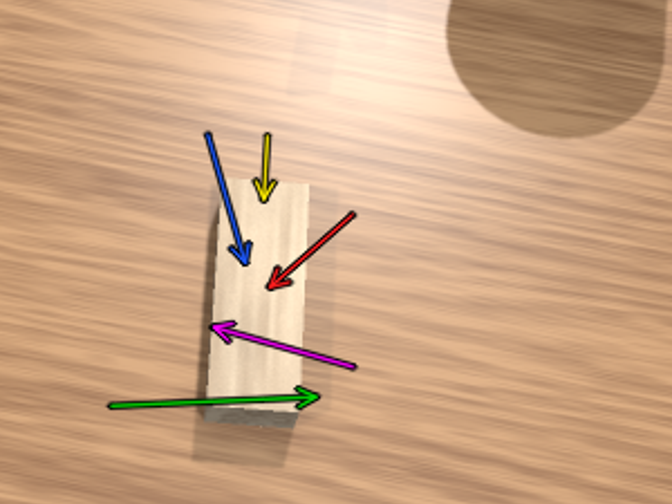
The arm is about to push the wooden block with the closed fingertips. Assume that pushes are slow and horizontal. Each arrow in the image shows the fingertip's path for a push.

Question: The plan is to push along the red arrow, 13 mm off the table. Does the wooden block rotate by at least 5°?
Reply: Yes
